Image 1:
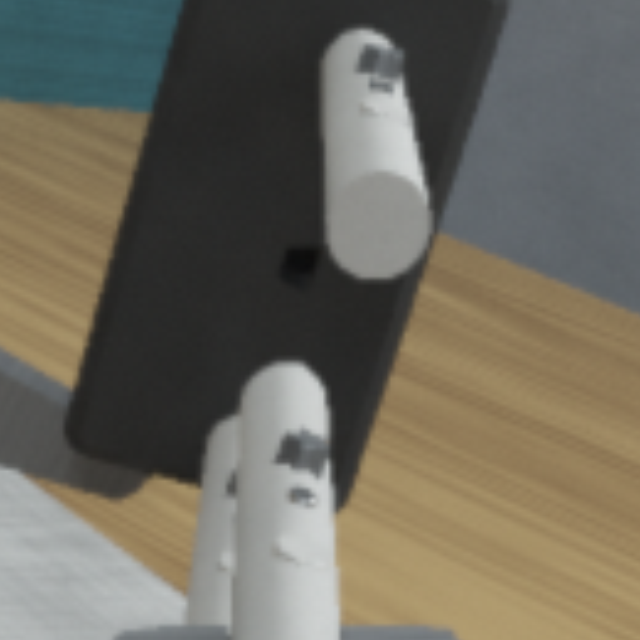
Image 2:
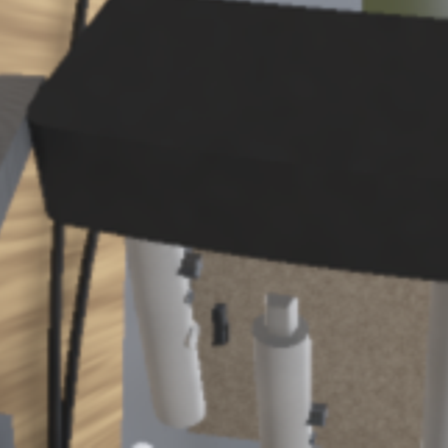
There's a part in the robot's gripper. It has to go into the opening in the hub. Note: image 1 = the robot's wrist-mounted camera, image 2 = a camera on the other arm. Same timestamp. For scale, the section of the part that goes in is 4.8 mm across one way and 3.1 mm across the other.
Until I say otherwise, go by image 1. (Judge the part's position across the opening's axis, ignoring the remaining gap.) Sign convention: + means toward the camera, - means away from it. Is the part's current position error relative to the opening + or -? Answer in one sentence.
The error is -.
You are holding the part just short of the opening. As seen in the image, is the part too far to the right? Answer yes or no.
No
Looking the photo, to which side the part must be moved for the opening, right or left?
Right
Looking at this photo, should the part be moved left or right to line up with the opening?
It should be moved right.
